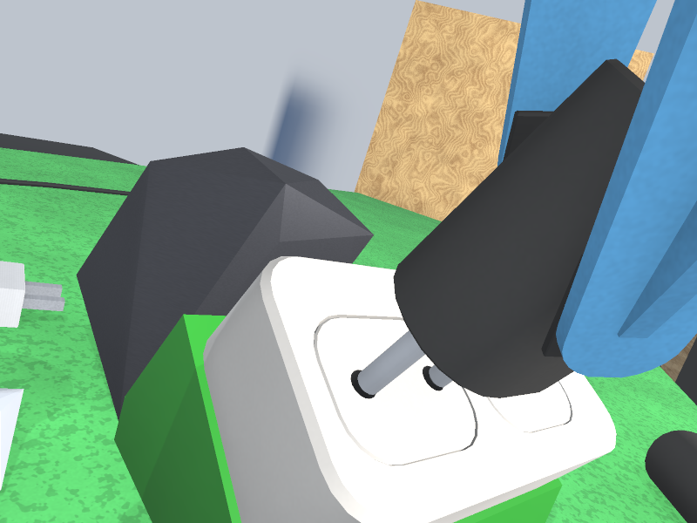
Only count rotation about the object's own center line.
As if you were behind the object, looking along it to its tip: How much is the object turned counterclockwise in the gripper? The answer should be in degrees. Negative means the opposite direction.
26.3
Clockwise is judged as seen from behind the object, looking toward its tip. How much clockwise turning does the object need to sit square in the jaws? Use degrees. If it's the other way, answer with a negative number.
26.3
